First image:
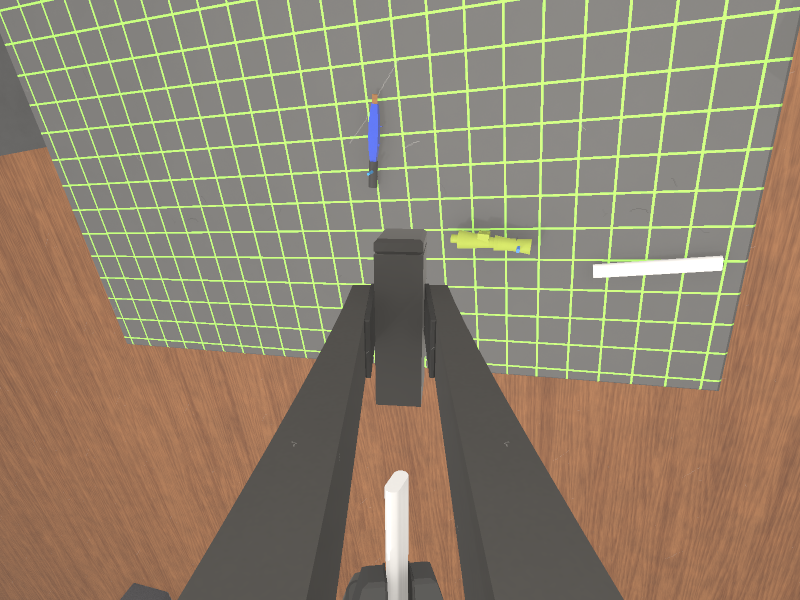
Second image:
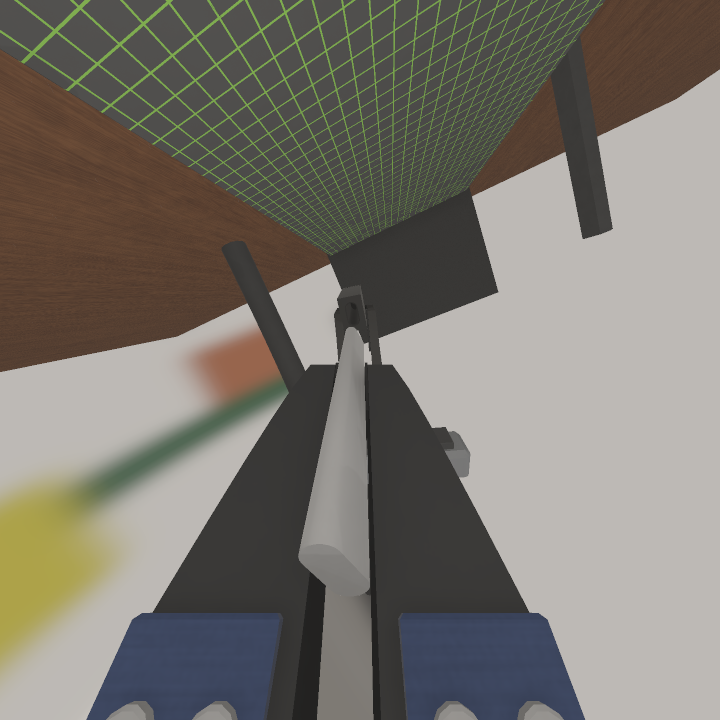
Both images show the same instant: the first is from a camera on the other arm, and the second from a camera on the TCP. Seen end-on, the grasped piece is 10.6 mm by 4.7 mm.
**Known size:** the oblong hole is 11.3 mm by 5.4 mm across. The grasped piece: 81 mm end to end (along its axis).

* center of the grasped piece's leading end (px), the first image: (396,481)
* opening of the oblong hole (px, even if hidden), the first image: (401,390)
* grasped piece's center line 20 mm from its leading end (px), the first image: (397,536)
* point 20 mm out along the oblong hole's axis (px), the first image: (401,450)
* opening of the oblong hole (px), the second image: (352,314)
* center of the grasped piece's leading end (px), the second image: (354,338)
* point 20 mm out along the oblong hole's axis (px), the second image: (351,324)
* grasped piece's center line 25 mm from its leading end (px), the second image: (352,362)
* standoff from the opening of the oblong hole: 28 mm
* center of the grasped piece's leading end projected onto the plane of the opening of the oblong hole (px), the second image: (355,321)
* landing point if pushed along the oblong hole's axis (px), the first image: (396,396)
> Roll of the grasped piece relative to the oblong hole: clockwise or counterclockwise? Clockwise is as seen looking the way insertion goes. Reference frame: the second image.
counterclockwise
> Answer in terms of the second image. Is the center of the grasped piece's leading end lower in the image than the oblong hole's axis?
yes
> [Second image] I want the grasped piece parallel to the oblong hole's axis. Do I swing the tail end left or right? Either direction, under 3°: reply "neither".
neither
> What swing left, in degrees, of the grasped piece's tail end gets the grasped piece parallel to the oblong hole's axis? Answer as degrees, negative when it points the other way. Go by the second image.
0
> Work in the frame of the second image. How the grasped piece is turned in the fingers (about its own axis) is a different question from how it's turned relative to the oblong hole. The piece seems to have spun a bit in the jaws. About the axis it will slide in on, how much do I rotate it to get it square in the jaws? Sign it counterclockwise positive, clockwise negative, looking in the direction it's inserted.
-29°
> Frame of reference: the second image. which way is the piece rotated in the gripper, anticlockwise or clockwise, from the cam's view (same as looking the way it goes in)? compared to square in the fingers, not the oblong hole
anticlockwise
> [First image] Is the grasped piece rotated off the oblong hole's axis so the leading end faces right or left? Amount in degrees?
0°
